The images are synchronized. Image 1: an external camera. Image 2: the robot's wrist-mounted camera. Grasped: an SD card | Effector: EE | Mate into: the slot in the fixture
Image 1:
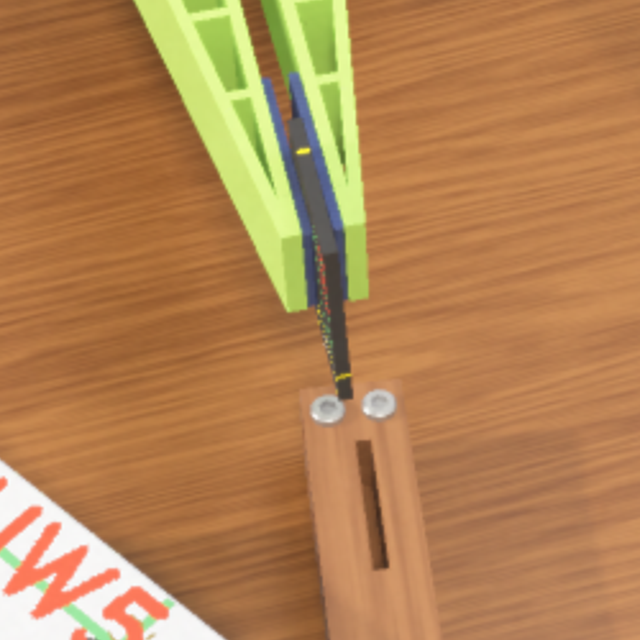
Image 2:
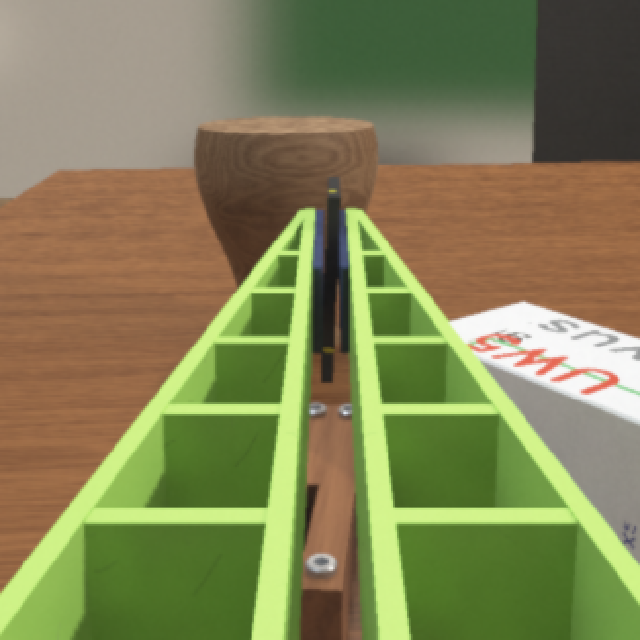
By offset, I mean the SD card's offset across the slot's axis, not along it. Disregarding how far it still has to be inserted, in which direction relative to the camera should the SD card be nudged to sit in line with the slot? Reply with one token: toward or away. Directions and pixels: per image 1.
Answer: toward
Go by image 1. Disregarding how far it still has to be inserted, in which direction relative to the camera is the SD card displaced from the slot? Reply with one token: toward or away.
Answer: away
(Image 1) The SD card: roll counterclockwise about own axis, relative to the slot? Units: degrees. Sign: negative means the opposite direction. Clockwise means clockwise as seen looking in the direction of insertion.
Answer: 5
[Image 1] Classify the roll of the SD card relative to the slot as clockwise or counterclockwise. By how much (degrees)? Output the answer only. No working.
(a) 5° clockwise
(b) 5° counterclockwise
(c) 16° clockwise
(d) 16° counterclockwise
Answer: b
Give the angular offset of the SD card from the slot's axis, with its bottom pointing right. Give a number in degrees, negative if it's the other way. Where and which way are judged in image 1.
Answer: 2
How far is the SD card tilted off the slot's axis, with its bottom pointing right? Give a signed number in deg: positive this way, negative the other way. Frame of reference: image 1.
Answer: 2
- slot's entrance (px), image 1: [372, 502]
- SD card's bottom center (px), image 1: [329, 334]
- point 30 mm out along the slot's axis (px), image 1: [369, 381]
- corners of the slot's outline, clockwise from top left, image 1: [355, 440], [371, 438], [389, 567], [373, 569]
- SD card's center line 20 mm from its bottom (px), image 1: [318, 243]
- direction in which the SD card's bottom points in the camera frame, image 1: [0.13, 0.54, 0.83]
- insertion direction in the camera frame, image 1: [0.09, 0.57, 0.82]
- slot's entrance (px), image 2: [305, 514]
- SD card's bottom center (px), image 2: [326, 359]
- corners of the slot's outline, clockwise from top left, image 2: [307, 483], [318, 484], [304, 550], [291, 549]
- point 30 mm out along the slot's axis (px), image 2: [304, 368]
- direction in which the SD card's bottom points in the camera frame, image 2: [-0.04, 0.99, 0.13]
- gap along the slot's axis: 34.1 mm
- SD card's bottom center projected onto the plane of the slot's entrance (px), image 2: [327, 532]
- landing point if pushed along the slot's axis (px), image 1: [336, 474]
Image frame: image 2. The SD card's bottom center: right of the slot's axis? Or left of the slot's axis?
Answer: right
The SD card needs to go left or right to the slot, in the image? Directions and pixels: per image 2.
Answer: Left
